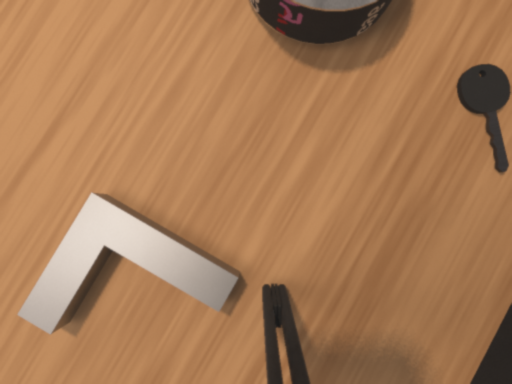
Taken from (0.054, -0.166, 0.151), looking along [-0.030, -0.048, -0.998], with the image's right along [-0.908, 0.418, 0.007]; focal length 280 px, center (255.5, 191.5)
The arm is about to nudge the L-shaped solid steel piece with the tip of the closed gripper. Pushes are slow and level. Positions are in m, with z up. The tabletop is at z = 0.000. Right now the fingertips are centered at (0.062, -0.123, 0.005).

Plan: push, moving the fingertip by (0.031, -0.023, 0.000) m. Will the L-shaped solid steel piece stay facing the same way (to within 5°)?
Yes

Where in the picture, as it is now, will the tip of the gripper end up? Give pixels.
(201, 276)

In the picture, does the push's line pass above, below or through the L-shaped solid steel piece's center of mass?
Through it
